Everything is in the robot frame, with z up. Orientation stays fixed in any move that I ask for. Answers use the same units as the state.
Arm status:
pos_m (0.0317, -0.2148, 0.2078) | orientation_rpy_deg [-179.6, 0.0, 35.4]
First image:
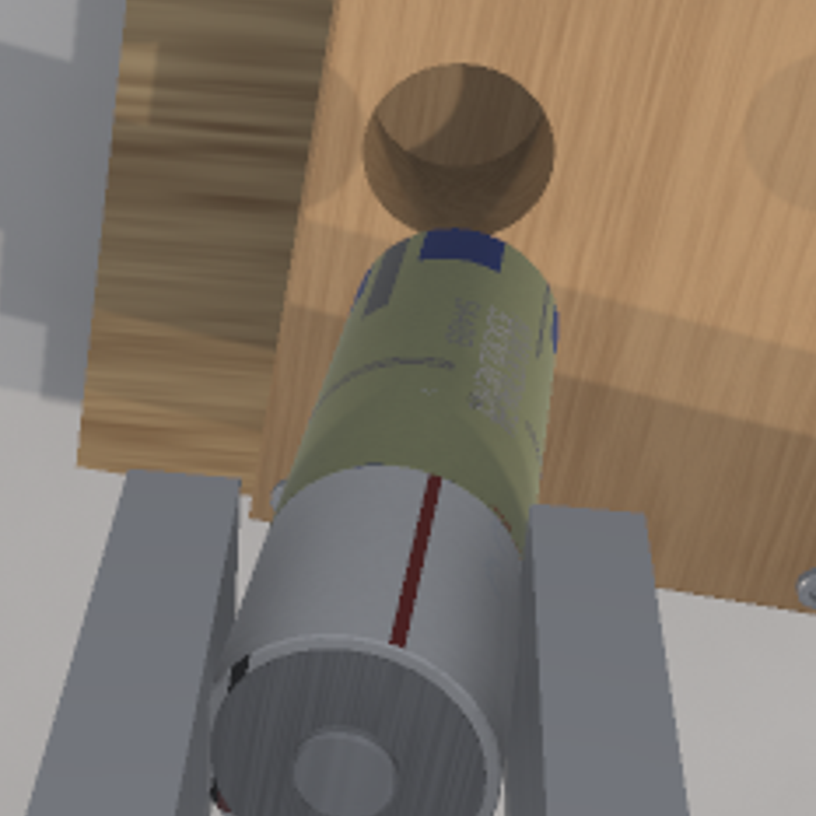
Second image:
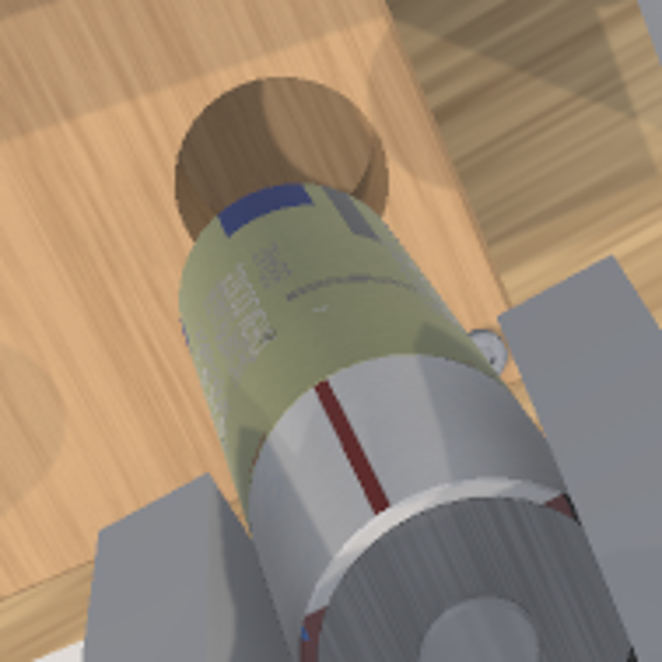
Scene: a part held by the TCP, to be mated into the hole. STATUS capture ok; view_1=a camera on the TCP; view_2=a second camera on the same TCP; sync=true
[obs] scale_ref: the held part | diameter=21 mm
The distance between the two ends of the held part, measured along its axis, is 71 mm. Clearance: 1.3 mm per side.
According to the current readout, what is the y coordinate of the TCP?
-0.2148 m
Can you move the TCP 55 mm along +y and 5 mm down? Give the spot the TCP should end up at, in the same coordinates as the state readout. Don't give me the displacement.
(0.0317, -0.1598, 0.2028)
